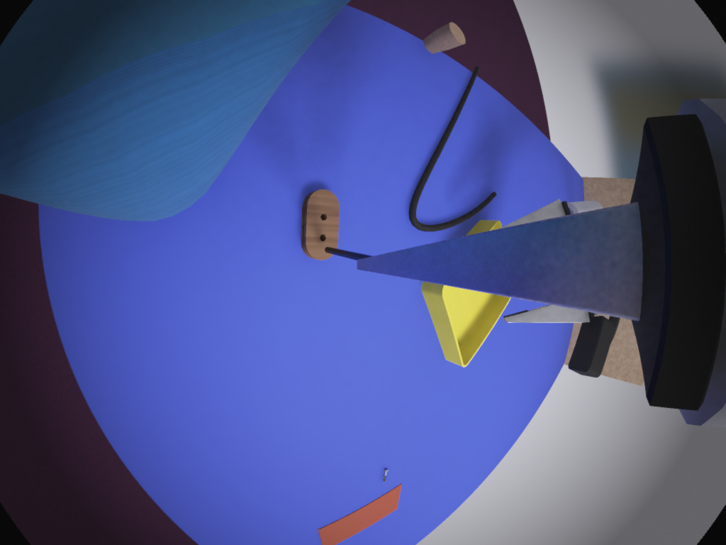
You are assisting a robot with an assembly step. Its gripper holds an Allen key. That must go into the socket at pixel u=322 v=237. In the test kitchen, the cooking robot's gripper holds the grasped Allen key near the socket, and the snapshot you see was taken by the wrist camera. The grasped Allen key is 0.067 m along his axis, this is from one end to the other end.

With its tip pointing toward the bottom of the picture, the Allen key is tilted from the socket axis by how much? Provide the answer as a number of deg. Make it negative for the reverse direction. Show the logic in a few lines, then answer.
Tip at (327, 249)
30 mm back along its center line: (349, 254)
If it were straight, that would be at (354, 253)
The difference has a component of 1.9 px toward the bottom of the picture
At about 1.91 px/mm, that's 1.9 / 1.91 = 1.0 mm
Its tail end leans asin(1.0 / 30) = 2° that way, so its tip points toward the top of the picture
So: -2
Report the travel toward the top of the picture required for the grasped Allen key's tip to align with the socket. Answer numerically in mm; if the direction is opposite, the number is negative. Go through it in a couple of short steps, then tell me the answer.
Tip at (327, 249), socket at (322, 237)
Gap along the axis ≈ 6.1 mm
Pushed straight in, it lands at (322, 249)
Its miss has a component of 11.3 px toward the bottom of the picture
Scale that way ≈ 1.56 px/mm
Offset = 11.3 / 1.56 = 7.2 mm
So: +7.2
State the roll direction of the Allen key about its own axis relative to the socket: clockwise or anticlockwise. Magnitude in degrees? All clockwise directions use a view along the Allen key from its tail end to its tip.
Can't tell exactly from this view: somewhere between 9° clockwise and 33° anticlockwise. A closer look or another angle would help.
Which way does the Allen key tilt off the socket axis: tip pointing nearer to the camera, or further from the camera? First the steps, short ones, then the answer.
Tip at (327, 249)
30 mm back along its center line: (349, 254)
If it were straight, that would be at (354, 253)
The difference has a component of 5.3 px nearer to the camera
At about 1.57 px/mm, that's 5.3 / 1.57 = 3.4 mm
Its tail end leans asin(3.4 / 30) = 7° that way, so its tip points further from the camera
So: Further
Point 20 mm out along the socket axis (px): (339, 238)
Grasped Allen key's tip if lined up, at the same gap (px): (327, 238)
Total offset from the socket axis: 7.2 mm
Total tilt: 7°
